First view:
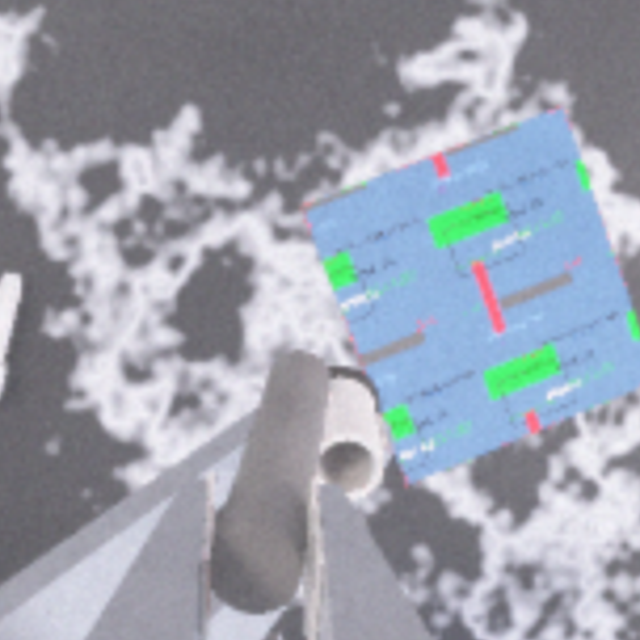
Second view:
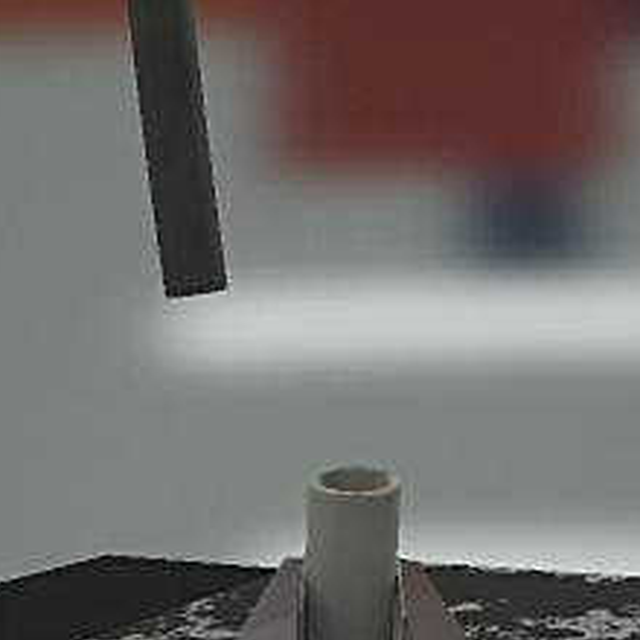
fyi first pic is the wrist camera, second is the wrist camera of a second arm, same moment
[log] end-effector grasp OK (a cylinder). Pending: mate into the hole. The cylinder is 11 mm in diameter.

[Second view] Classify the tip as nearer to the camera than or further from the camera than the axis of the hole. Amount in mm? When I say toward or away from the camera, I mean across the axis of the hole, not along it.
further, 18 mm
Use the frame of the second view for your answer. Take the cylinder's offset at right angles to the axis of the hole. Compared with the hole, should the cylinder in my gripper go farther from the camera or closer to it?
It should go closer to the camera.
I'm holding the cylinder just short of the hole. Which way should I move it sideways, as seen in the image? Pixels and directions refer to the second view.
Right.
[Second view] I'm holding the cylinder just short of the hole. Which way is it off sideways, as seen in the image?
Left.
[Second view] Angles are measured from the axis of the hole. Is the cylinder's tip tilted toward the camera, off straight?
Yes.
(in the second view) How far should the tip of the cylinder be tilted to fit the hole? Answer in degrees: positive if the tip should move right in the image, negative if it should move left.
-8°
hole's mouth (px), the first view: (346, 467)
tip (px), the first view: (299, 380)
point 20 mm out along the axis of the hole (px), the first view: (350, 515)
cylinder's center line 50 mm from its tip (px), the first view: (276, 476)
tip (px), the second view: (196, 293)
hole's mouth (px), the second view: (354, 478)
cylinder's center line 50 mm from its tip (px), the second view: (161, 14)
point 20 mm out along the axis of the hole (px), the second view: (358, 358)
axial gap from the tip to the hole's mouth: 28 mm
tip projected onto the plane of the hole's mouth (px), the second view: (199, 445)
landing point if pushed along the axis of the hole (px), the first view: (297, 325)
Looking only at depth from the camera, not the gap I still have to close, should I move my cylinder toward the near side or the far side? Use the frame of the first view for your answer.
Toward the far side.
